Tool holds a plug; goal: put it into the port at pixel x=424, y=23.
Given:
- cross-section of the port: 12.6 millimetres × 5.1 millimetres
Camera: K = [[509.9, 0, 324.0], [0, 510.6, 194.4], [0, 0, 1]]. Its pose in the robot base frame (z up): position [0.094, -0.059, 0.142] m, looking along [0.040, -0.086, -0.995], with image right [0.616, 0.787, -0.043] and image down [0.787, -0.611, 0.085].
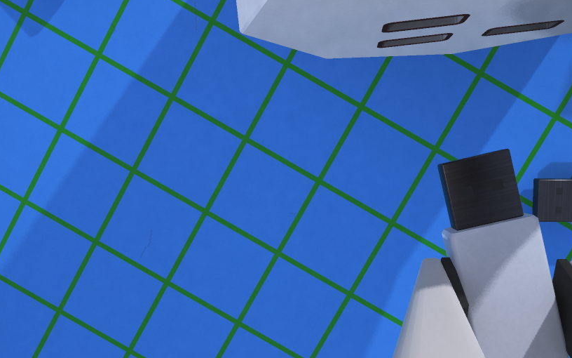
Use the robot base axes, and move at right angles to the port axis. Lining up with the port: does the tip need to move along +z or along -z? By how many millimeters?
1.3 mm +z

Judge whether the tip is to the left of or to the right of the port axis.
Right

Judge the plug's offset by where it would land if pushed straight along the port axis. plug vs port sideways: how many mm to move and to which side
6.2 mm, left

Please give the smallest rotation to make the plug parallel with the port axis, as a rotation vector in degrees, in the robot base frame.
[1, 2, -7]

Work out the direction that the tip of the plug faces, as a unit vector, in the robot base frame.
[-0.91, 0.42, -0.04]

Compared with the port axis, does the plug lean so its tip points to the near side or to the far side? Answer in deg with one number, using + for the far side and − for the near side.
1

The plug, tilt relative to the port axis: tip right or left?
Left

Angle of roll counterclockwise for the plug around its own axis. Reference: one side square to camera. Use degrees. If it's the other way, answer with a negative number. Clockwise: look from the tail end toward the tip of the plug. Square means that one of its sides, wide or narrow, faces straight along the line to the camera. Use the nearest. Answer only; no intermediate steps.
-13

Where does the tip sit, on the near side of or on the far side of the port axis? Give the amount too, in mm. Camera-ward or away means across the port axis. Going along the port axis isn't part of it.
2.6 mm to the far side

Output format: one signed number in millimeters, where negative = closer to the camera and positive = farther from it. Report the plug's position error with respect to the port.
2.6

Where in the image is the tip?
(472, 156)

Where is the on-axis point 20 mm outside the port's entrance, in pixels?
(434, 140)

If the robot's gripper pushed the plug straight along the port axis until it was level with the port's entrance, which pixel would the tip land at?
(461, 21)
